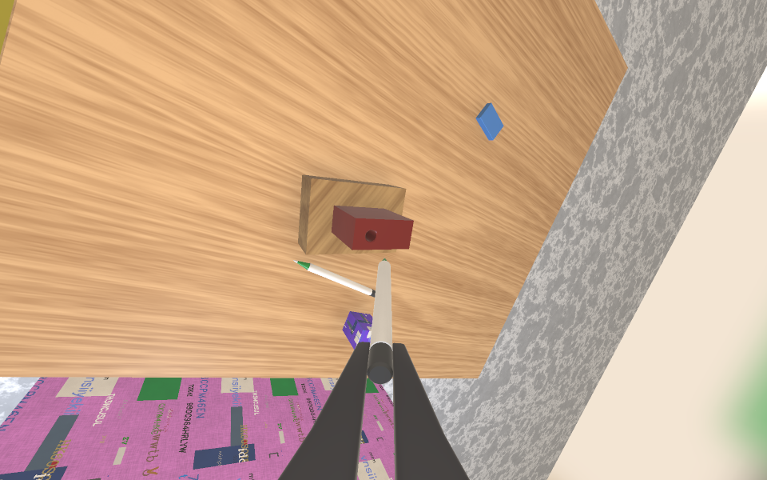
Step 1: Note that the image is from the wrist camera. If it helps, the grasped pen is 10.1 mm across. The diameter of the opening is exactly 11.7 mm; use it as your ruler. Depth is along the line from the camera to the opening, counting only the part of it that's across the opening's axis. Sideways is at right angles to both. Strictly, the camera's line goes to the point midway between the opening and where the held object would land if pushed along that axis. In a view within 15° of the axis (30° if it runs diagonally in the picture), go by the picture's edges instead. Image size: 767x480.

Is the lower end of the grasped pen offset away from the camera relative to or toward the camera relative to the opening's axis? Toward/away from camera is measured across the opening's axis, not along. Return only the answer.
away

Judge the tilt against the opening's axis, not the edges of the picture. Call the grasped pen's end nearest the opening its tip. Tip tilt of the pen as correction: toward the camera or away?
As correction, the tip should be tilted 25° toward the camera.

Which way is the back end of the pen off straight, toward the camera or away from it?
Toward the camera, by 25°.

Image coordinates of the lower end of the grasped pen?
(384, 258)

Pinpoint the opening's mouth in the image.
(371, 235)

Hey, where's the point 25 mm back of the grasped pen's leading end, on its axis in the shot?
(384, 268)

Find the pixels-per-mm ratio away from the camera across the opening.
0.9

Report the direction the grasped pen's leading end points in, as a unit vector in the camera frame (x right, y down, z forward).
[0.01, -0.25, 0.97]

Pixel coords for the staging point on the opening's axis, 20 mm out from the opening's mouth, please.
(380, 242)

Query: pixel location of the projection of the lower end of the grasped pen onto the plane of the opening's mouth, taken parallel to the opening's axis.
(370, 247)

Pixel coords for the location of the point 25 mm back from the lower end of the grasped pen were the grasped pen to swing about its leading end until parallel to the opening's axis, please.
(399, 268)

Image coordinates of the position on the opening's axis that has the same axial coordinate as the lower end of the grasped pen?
(386, 245)
